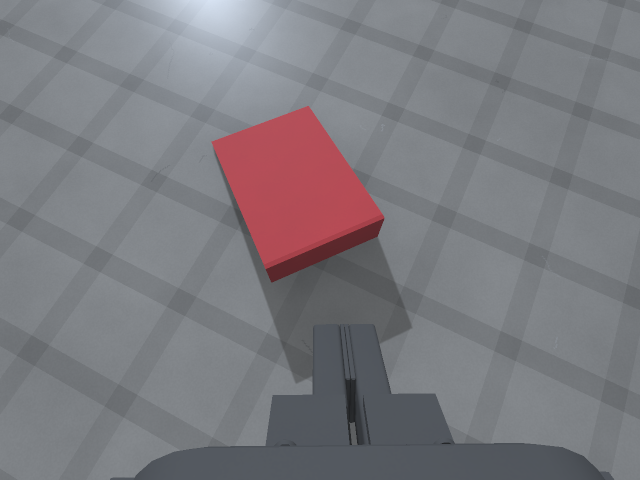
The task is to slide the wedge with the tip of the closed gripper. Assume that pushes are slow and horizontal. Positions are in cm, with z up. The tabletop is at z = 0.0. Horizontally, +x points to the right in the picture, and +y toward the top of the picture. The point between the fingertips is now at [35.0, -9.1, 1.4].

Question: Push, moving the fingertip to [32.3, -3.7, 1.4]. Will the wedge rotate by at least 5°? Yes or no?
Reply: Yes
